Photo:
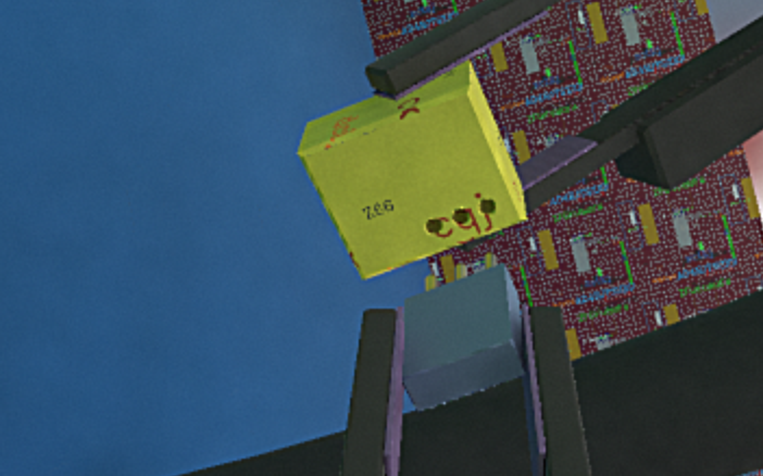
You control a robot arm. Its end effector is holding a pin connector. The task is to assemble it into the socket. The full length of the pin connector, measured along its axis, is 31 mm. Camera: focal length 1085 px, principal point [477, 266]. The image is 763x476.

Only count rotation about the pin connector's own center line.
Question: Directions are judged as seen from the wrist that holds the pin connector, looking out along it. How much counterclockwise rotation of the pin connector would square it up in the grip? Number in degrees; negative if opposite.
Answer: -21
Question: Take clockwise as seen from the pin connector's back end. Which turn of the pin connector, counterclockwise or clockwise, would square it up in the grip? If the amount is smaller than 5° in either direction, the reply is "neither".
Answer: clockwise
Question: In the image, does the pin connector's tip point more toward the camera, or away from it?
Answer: away
